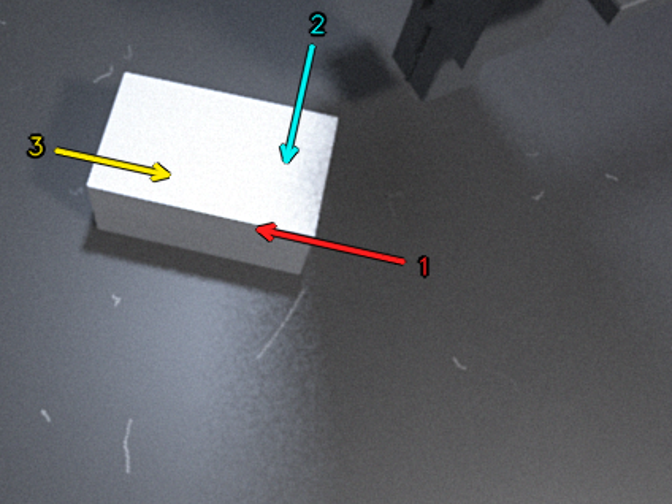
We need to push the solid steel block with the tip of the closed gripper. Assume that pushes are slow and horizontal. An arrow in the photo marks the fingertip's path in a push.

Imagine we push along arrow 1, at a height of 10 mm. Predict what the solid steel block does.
It slides, and turns clockwise by about 15° (seen from above).
